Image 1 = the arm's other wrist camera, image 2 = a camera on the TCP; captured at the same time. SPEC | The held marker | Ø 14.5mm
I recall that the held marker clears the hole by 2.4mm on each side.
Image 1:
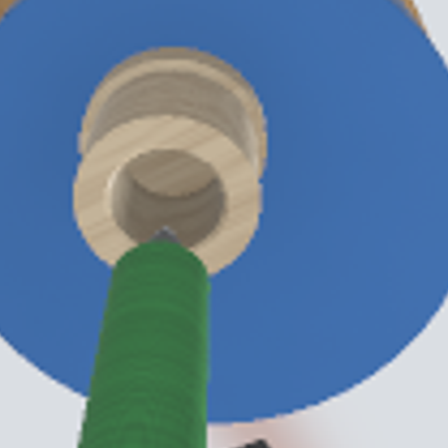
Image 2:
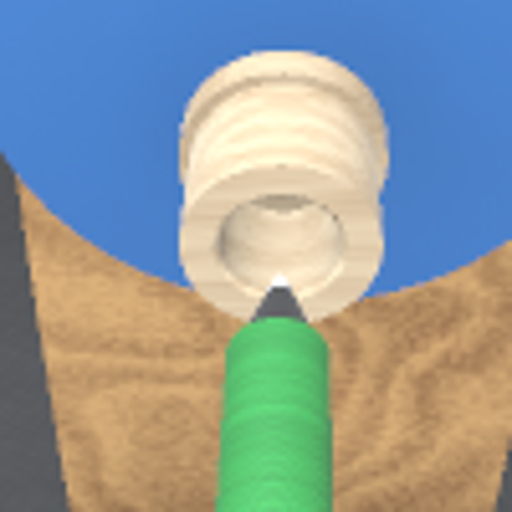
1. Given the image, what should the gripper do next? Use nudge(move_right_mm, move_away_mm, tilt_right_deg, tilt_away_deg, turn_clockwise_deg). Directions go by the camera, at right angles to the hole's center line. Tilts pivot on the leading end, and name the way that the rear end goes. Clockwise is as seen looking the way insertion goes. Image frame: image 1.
nudge(-0.4, -0.7, 0, 0, 0)
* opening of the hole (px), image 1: (166,203)
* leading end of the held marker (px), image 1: (166,230)
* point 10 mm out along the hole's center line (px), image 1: (163,230)
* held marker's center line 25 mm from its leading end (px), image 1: (157,311)
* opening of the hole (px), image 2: (280,249)
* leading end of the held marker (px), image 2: (280,278)
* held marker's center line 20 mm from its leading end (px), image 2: (277,369)
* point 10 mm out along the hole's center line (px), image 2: (279,289)
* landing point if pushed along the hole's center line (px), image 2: (281,244)
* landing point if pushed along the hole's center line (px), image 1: (168,207)
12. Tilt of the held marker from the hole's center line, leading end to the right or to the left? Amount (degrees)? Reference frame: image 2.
0 deg
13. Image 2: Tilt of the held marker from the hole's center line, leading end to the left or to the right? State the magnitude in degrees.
0 deg
